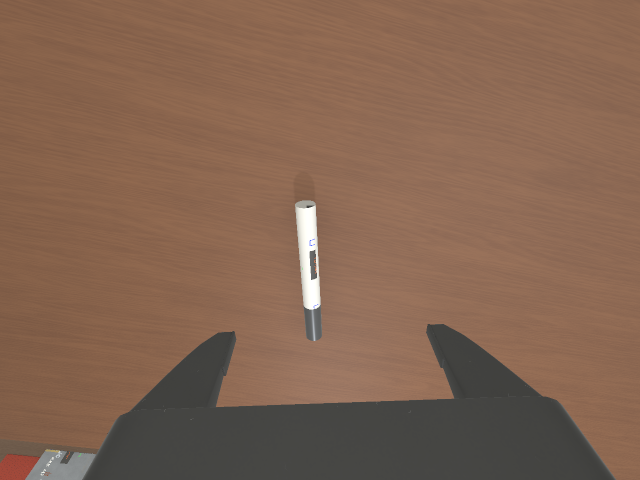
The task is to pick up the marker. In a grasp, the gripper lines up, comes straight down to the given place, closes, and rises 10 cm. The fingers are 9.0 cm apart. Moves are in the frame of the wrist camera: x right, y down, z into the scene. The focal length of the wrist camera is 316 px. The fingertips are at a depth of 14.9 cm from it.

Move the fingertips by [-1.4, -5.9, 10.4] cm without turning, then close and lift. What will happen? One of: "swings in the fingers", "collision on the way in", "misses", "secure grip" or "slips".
secure grip

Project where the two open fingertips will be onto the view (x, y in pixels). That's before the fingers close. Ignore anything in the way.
[252, 222] and [365, 217]

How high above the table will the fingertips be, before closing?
0.8 cm
